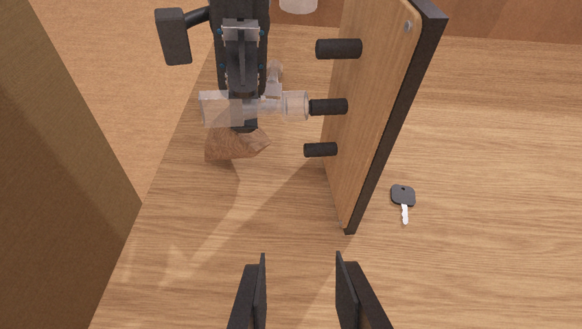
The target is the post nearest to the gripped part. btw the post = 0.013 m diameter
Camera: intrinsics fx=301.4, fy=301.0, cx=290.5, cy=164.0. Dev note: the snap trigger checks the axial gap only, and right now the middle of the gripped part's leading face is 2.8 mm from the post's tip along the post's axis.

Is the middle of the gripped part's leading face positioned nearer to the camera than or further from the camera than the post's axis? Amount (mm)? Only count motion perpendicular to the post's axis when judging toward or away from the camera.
Unclear from this view: somewhere between 12 mm nearer and 5 mm further. I'd look again from closer, or from another side.
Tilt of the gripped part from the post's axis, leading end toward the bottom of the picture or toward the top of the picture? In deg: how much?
0°
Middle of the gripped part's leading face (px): (306, 105)
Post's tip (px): (309, 107)
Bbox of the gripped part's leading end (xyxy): [303, 90, 309, 120]
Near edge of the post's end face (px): (311, 107)
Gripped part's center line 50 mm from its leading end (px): (240, 108)
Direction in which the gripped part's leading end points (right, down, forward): [0.99, -0.06, 0.12]
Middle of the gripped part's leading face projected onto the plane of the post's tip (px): (309, 105)
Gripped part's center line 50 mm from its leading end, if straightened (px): (240, 108)
